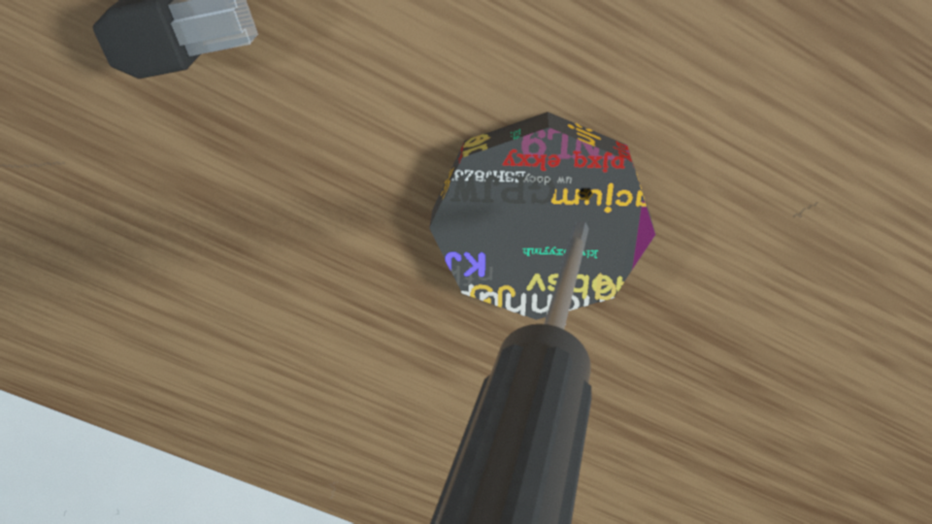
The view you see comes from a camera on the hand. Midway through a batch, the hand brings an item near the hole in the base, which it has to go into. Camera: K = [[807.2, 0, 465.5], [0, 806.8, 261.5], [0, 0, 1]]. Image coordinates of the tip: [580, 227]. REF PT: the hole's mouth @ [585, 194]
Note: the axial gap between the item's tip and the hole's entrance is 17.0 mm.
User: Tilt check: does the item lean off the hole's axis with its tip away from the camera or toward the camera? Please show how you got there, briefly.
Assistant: Tip at [580, 227]
50 mm back along its center line: [549, 341]
If it were straight, that would be at [600, 377]
The difference has a component of 36.3 px toward the camera
At about 4.34 px/mm, that's 36.3 / 4.34 = 8.4 mm
Its rear end leans asin(8.4 / 50) = 10° that way, so its tip points away from the camera
Final answer: away

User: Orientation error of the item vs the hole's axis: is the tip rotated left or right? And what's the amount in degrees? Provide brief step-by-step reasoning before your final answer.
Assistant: Tip at [580, 227]
50 mm back along its center line: [549, 341]
If it were straight, that would be at [600, 377]
The difference has a component of 44.3 px left
At about 5.76 px/mm, that's 44.3 / 5.76 = 7.7 mm
Its rear end leans asin(7.7 / 50) = 9° that way, so its tip points right
Final answer: right, 9 deg

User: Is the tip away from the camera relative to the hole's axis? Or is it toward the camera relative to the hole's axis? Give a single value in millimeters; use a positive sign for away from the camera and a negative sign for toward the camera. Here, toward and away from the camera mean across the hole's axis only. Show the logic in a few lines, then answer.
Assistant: Tip at [580, 227], hole at [585, 194]
Gap along the axis ≈ 17.0 mm
Pushed straight in, it lands at [575, 190]
Its miss has a component of 4.6 px toward the camera
Scale that way ≈ 3.55 px/mm
Offset = 4.6 / 3.55 = 1.3 mm
Final answer: -1.3

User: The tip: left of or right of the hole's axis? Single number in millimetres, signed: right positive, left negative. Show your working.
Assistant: Tip at [580, 227], hole at [585, 194]
Gap along the axis ≈ 17.0 mm
Pushed straight in, it lands at [575, 190]
Its miss has a component of 8.7 px left
Scale that way ≈ 4.13 px/mm
Offset = 8.7 / 4.13 = 2.1 mm
Final answer: -2.1
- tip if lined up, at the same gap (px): [590, 230]
